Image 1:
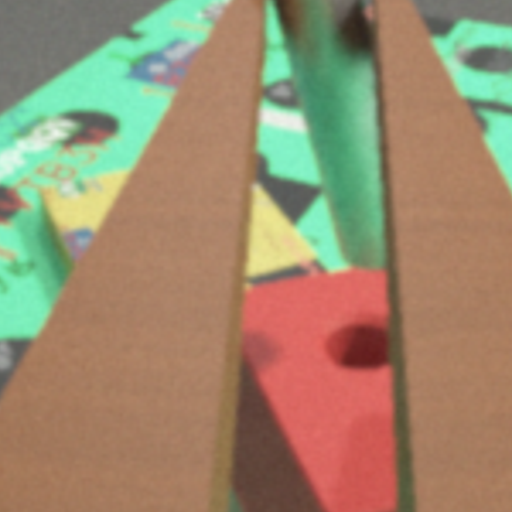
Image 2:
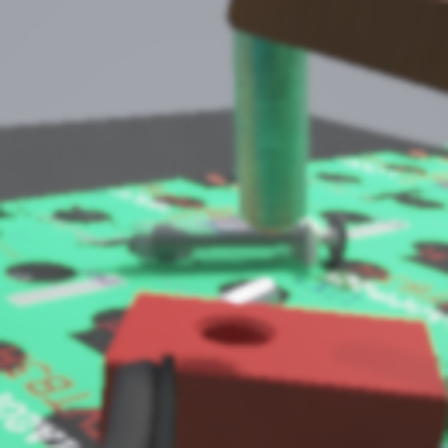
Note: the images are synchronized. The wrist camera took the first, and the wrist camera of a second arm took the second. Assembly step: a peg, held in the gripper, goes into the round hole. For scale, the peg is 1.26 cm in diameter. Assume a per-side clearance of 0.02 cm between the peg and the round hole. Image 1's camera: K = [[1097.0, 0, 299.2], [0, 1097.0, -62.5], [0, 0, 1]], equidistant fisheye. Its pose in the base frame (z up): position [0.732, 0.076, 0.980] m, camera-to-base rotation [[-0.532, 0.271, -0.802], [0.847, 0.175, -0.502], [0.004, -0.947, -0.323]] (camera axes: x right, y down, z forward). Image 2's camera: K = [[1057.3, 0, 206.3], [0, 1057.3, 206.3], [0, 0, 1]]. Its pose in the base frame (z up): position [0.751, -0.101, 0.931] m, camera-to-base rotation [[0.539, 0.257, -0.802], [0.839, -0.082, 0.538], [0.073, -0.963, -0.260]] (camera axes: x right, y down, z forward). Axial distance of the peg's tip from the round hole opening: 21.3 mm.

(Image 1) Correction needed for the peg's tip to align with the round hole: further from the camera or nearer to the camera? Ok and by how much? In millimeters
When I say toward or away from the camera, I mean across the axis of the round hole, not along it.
4.4 mm further
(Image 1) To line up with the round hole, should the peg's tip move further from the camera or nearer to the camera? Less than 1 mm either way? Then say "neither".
Further
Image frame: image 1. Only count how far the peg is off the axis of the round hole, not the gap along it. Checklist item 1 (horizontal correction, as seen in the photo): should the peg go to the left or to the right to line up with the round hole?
Left
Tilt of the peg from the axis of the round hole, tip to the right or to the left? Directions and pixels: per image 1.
Right
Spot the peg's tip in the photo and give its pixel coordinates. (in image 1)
(381, 255)
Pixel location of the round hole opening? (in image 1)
(361, 340)
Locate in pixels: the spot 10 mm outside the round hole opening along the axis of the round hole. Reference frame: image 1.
(363, 294)
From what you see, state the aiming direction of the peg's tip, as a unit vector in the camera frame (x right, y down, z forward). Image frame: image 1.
[0.23, 0.93, 0.30]
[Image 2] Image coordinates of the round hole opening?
(235, 330)
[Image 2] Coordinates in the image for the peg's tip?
(273, 222)
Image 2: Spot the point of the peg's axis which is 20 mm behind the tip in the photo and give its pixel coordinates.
(271, 119)
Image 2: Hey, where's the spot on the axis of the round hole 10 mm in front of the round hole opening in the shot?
(240, 279)
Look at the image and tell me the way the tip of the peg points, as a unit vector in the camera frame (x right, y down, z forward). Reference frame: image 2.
[0.04, 0.89, 0.46]
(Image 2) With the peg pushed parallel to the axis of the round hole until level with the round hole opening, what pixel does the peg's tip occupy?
(262, 332)
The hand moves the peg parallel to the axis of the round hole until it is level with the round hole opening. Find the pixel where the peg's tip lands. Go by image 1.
(375, 357)
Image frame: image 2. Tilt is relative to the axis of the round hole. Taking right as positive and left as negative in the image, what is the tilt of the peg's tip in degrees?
5.6°
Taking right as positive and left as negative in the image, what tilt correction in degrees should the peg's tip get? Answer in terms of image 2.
-5.6°
